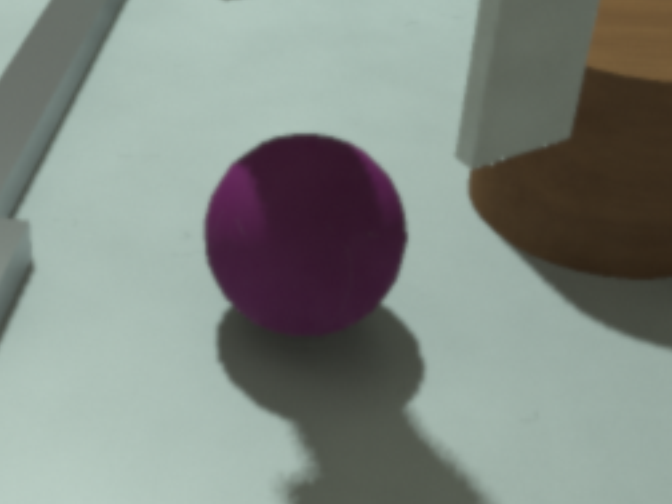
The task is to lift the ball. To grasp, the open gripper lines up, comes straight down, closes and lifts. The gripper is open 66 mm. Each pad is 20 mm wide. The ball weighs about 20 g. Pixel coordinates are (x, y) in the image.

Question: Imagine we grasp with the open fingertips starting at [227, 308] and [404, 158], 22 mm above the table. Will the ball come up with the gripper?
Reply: Yes.
